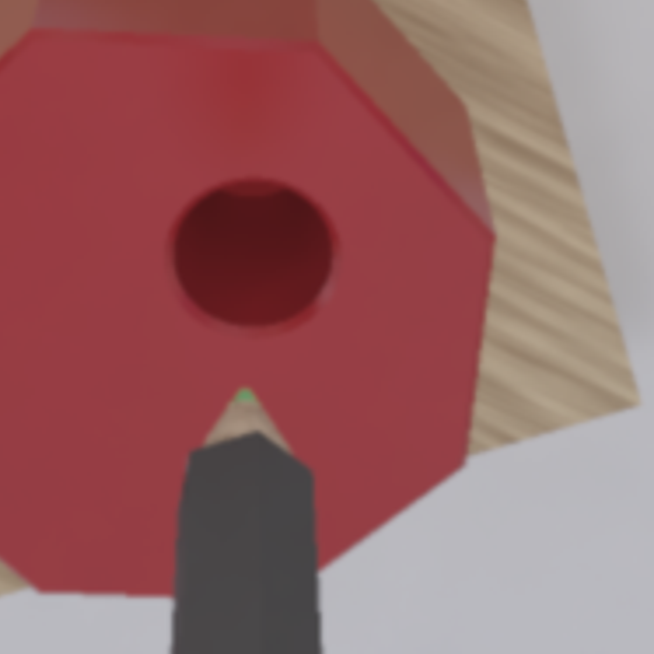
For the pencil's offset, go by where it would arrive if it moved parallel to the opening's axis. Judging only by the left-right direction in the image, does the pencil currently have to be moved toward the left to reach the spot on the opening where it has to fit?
No

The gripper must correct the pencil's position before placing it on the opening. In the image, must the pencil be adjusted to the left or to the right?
To the right

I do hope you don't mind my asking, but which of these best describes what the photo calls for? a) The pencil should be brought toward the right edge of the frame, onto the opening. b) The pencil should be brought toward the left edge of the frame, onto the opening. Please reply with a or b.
a
